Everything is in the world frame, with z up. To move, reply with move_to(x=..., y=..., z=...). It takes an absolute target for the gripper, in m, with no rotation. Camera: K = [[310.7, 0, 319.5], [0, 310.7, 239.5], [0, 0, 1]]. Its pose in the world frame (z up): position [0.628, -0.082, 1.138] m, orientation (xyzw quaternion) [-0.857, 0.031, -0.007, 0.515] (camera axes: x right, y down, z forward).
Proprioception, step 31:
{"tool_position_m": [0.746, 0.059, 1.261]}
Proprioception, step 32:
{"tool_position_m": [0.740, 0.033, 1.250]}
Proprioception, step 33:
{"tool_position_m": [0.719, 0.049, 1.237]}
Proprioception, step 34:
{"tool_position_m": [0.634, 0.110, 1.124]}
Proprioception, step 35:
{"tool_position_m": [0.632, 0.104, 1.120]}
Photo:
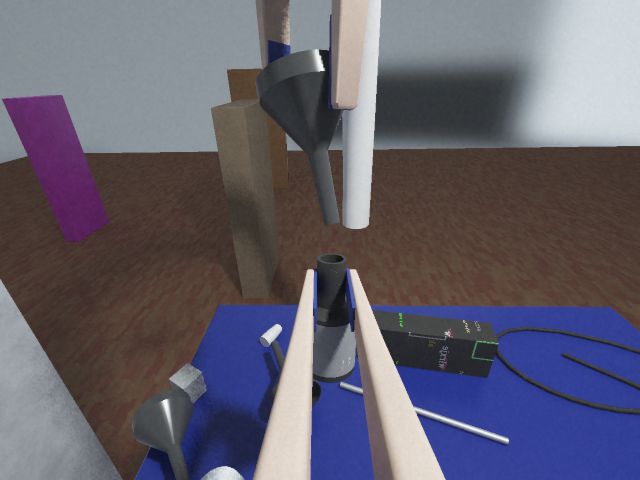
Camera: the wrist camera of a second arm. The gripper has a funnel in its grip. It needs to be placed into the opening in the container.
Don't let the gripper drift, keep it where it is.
move_to(x=0.632, y=0.104, z=1.120)
